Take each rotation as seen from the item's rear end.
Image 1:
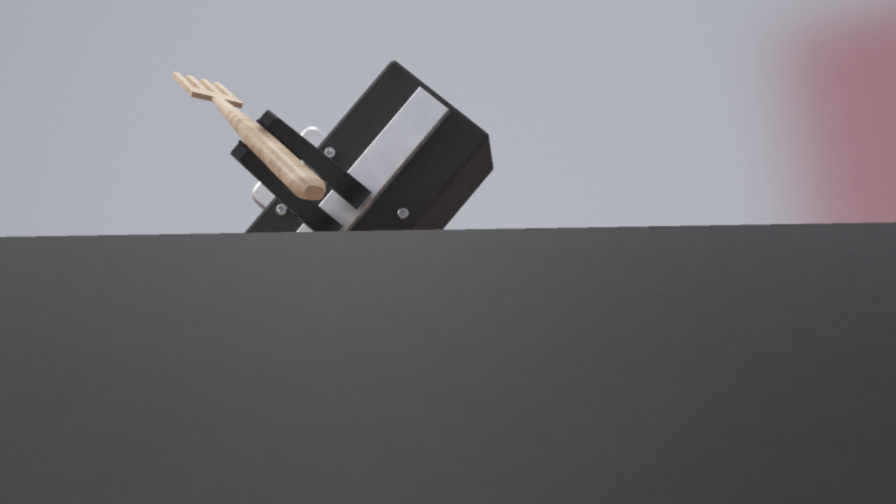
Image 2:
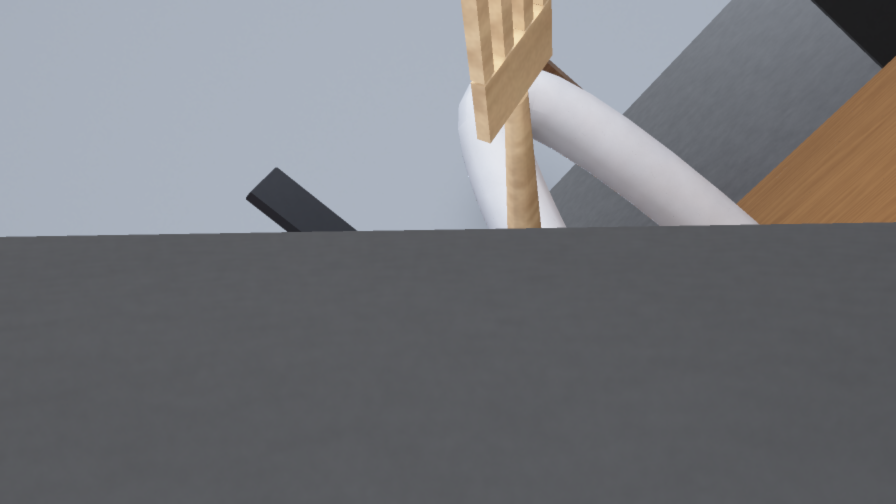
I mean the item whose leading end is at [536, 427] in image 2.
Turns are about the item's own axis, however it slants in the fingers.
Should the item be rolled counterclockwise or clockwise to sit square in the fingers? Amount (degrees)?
28° counterclockwise
